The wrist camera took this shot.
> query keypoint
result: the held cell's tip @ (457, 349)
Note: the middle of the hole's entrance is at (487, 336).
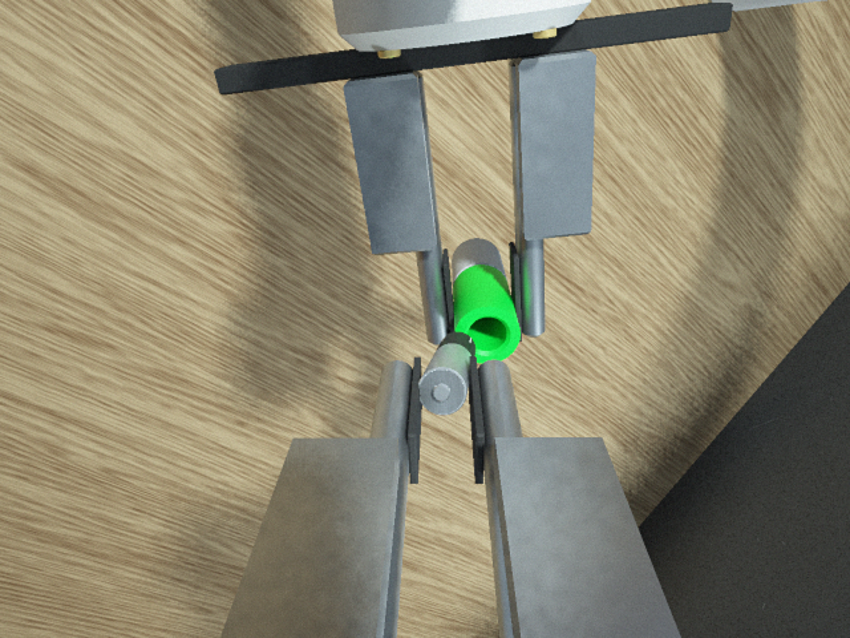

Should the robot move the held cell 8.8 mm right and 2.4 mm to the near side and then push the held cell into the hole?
Not yet. Swing the held cell's tail end 4 degrees right and 19 degrees to the far side, pivoting on its tip. Then make that move, and push it straight in.
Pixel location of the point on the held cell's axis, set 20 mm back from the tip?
(451, 365)
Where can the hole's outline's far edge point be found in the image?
(488, 352)
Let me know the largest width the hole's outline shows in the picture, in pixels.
39 px
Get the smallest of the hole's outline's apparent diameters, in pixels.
34 px
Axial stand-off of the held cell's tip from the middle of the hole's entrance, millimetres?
1.7 mm
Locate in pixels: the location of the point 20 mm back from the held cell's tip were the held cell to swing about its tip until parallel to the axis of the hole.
(459, 388)
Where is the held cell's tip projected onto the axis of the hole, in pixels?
(487, 338)
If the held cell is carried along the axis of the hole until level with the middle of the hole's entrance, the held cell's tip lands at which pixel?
(457, 346)
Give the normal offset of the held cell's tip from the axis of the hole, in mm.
9.2 mm
